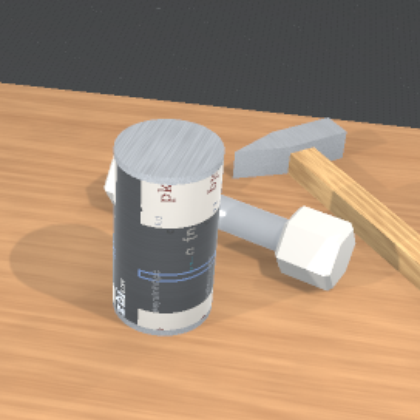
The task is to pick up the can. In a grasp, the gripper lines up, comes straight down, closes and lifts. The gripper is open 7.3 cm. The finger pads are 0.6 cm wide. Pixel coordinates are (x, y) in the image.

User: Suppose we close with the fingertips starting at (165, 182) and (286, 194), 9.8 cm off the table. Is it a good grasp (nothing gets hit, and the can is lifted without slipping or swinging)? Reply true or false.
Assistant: false
